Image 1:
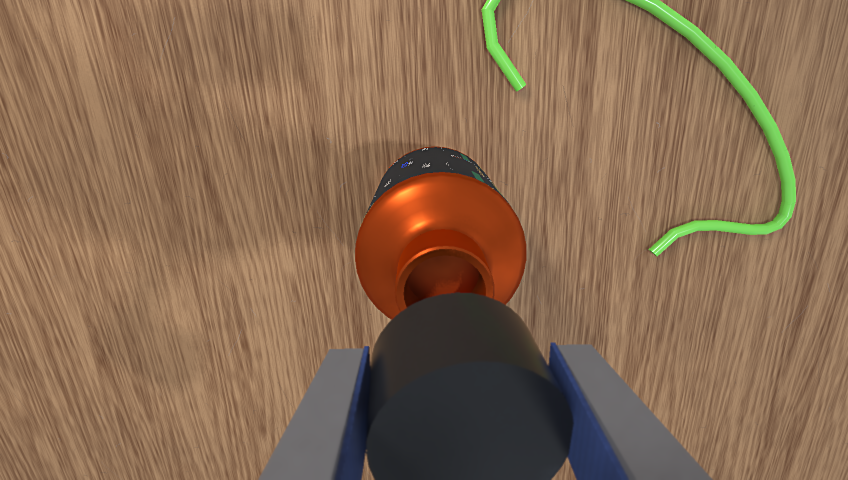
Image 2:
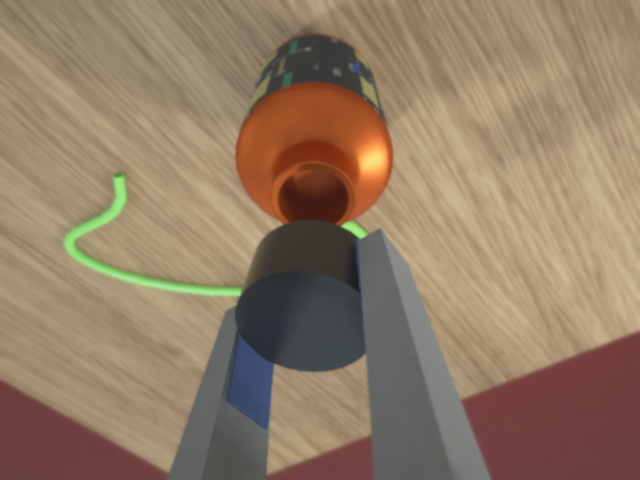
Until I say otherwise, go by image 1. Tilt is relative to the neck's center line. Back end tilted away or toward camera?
away
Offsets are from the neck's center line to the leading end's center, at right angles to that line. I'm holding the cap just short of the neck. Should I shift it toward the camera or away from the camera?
I should shift it away from the camera.
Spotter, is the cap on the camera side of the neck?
Yes
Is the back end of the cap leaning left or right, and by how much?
Right, 4°
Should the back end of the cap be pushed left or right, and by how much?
Left, 4°
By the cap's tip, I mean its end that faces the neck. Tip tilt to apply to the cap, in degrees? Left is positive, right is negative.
-4°
